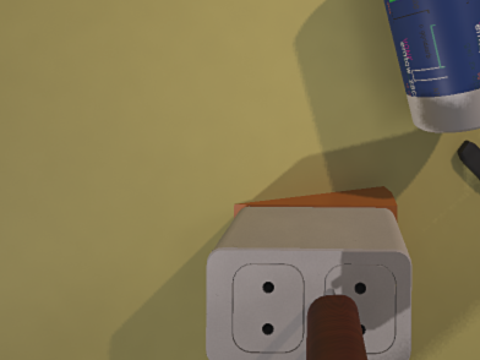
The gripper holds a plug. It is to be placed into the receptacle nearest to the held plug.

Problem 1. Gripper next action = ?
Swing the plug's rear end 5° left and 2° to the far side, pivoting on its tip. Move the plug 13 mm right and 1 mm to the far side. Then guide it straight in.
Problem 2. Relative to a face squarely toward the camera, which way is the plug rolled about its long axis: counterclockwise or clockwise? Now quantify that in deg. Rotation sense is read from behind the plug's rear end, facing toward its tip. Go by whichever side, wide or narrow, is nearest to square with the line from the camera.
clockwise, 5°
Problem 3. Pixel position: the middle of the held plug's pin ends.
(330, 314)
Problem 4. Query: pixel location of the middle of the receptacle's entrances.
(360, 309)
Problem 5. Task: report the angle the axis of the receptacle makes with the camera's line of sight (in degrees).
38°
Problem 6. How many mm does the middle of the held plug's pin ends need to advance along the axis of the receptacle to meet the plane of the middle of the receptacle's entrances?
3 mm
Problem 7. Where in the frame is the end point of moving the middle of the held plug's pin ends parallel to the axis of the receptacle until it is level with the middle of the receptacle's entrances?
(330, 308)
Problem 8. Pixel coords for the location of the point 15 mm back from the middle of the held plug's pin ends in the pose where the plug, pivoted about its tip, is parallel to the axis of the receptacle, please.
(329, 344)
